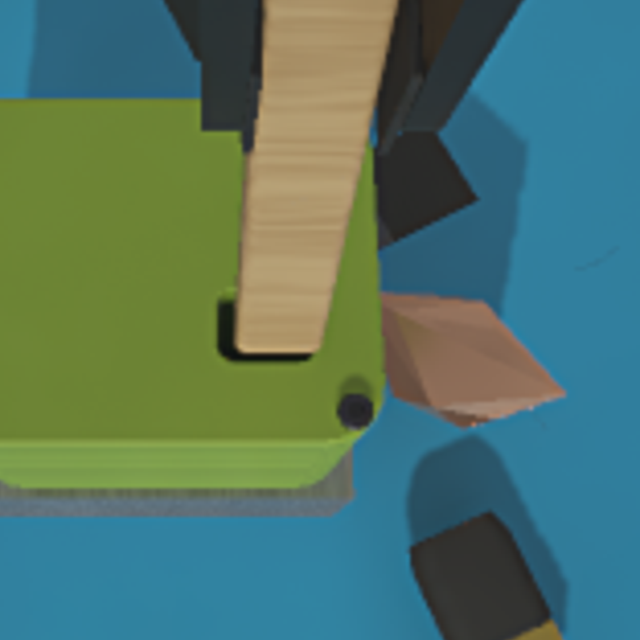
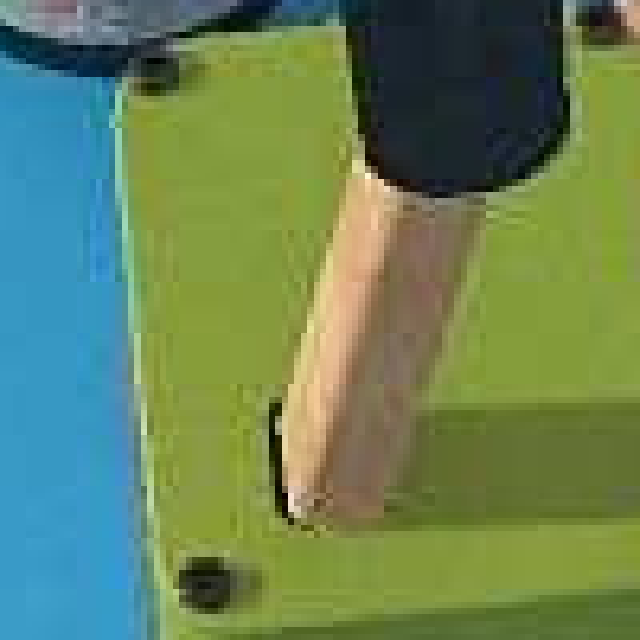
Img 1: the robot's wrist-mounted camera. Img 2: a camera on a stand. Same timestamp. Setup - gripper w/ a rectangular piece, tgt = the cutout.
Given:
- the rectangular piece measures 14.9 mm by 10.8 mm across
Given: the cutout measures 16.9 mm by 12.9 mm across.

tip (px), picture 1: (278, 323)
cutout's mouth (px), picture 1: (265, 325)
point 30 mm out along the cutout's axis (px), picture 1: (276, 277)
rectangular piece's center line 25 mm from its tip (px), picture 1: (287, 254)
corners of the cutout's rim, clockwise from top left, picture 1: (216, 289), (313, 289), (315, 361), (217, 361)
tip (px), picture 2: (331, 466)
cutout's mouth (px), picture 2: (330, 456)
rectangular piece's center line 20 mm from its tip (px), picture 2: (363, 365)
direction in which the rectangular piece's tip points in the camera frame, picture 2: [-0.18, 0.67, 0.72]
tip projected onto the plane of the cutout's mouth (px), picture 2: (332, 472)
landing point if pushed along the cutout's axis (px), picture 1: (277, 325)
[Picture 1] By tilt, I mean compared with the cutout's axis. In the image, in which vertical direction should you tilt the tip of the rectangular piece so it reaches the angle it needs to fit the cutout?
Up
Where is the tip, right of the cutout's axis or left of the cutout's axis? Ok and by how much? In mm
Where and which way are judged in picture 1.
2.0 mm right
